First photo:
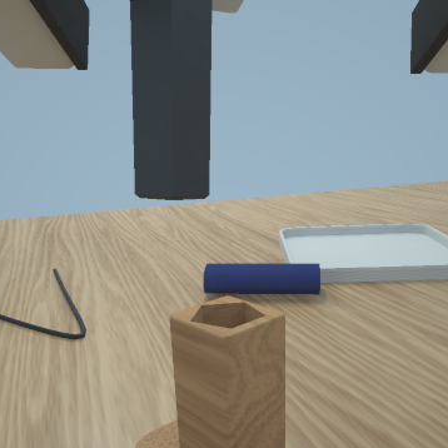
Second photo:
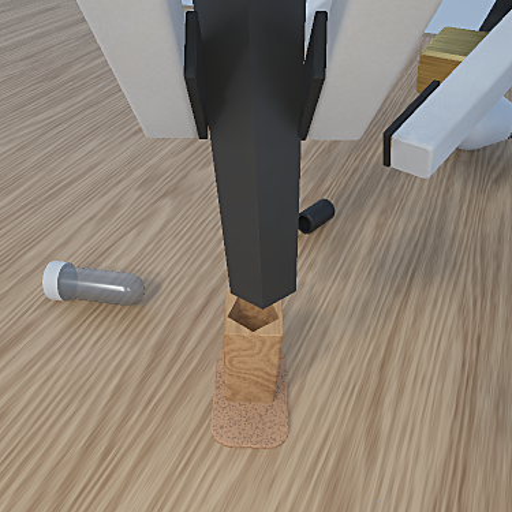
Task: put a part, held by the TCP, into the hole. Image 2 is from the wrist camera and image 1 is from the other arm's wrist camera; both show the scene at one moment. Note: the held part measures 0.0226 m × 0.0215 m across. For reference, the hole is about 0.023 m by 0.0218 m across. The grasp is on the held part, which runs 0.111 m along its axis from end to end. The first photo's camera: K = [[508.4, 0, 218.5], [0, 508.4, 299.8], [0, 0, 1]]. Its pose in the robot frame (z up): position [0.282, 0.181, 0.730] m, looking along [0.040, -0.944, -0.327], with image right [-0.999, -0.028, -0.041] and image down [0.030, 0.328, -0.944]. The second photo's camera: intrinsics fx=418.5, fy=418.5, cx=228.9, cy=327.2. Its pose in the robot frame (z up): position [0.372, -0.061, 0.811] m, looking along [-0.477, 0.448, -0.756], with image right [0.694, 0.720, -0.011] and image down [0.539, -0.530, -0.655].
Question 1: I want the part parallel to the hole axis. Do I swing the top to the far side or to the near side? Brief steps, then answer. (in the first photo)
Bottom at x=172, y=197
50 mm back along its center line: x=171, y=18
If it were straight, that would be at x=159, y=16
The difference has a component of 2.0 px to the far side
At about 0.73 px/mm, that's 2.0 / 0.73 = 2.7 mm
Its top leans asin(2.7 / 50) = 3° that way, so its bottom points to the near side
=> near side
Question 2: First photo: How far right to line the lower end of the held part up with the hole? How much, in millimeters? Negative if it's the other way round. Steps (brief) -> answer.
Bottom at x=172, y=197, hole at x=226, y=314
Gap along the axis ≈ 34.3 mm
Pushed straight in, it lands at x=179, y=301
Its miss has a component of 46.2 px left
Scale that way ≈ 3.12 px/mm
Offset = 46.2 / 3.12 = 14.8 mm
=> 14.8
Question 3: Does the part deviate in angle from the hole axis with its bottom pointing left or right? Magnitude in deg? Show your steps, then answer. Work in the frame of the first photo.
Bottom at x=172, y=197
50 mm back along its center line: x=171, y=18
If it were straight, that would be at x=159, y=16
The difference has a component of 11.3 px right
At about 3.56 px/mm, that's 11.3 / 3.56 = 3.2 mm
Its top leans asin(3.2 / 50) = 4° that way, so its bottom points left
=> left, 4°
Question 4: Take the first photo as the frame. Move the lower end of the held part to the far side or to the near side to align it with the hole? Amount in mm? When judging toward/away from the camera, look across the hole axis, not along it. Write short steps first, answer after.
The first photo: bottom at x=172, y=197, hole at x=226, y=314
The second photo: bottom at x=263, y=287, hole at x=253, y=311
Let g be the gap along the axis, d the offset away from the first photo's camera, and s the offset to the right in the first photo
s ≈ -14.8 mm
In the first photo it looks 36.9 mm out along the axis: 0.94 g + 0.35 d + 0.02 s = 36.9
In the second photo it looks 8.6 mm out along the axis: 0.68 g - 0.58 d + 0.44 s = 8.6
Solving: g = 34.3 mm, d = 14.2 mm
=> near side, 14.2 mm
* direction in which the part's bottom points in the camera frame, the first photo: [-0.02, 0.96, 0.27]
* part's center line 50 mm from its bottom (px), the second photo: x=256, y=149
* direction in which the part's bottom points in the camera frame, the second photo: [0.09, 0.65, 0.75]
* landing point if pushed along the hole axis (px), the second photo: x=259, y=347
